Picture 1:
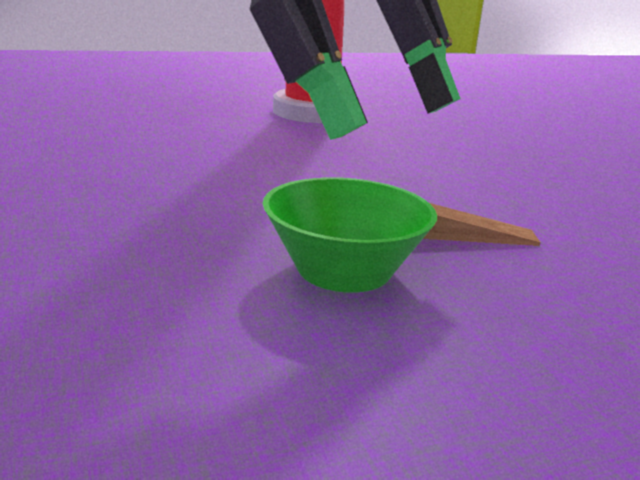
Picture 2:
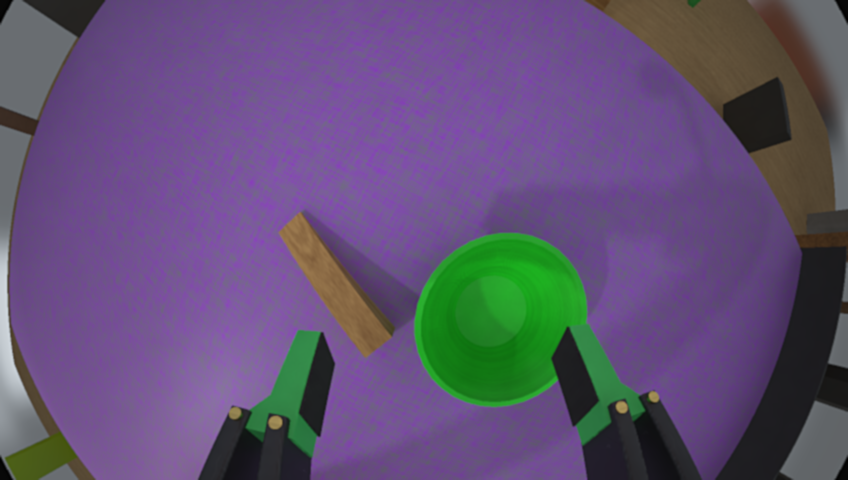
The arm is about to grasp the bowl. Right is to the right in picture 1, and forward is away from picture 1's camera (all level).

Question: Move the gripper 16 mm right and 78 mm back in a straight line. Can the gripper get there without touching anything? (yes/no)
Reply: yes
